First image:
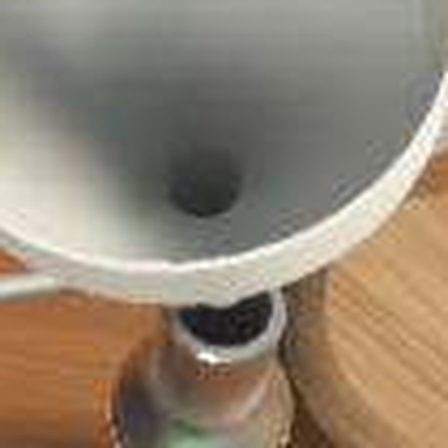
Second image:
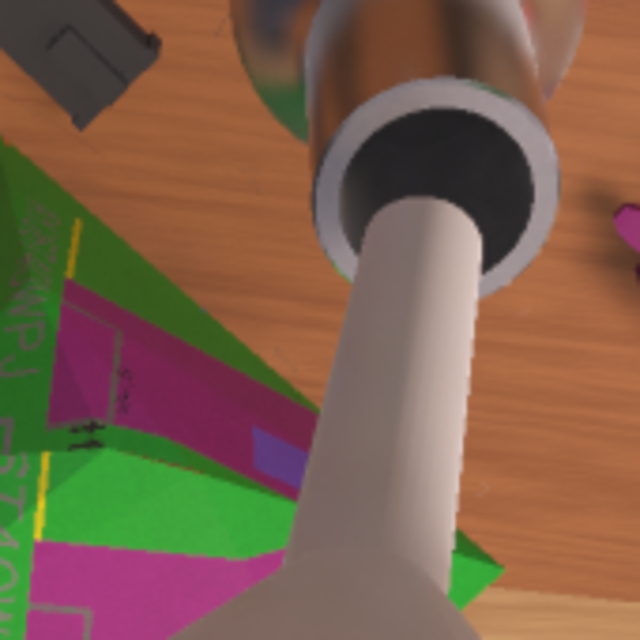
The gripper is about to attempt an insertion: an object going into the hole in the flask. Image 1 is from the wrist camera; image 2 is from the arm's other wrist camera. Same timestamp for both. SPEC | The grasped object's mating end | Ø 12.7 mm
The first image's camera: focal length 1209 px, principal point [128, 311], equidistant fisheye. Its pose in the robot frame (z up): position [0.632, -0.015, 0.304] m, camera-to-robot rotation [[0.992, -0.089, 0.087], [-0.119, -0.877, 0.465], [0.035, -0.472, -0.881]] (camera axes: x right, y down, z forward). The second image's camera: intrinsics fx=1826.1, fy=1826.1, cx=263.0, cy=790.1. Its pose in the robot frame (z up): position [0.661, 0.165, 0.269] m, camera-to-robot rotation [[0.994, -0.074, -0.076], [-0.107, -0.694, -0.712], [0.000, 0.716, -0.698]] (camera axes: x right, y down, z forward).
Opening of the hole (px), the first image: [223, 304]
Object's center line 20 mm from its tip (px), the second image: [394, 408]
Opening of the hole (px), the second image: [436, 201]
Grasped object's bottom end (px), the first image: [219, 278]
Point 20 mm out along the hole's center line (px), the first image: [236, 245]
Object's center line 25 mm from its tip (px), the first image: [210, 223]
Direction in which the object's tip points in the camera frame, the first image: [0.13, 0.31, 0.94]
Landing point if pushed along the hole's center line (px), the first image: [214, 302]
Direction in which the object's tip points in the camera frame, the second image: [0.16, -0.82, 0.56]

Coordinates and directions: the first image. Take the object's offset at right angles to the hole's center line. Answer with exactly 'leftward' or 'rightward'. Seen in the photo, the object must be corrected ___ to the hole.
rightward

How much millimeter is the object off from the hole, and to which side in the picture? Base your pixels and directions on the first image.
1.8 mm to the left
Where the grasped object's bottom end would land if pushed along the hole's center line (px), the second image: [417, 197]
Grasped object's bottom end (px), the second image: [422, 246]

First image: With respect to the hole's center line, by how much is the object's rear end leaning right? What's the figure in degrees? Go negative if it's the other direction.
-7

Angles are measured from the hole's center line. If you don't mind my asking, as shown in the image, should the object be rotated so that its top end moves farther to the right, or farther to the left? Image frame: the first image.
Its top end should move 7° farther to the right.

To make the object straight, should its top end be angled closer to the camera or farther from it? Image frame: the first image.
It should be angled farther from the camera.

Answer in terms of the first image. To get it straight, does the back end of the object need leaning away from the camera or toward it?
Away from the camera
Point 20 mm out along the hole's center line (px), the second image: [452, 321]
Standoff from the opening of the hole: 8.5 mm

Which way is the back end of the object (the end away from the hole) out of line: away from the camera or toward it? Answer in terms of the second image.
Away from the camera

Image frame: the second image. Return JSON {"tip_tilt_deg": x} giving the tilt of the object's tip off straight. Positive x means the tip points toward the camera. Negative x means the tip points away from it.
{"tip_tilt_deg": 8}

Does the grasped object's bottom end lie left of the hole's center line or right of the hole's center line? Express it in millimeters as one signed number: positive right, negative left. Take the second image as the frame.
-1.6
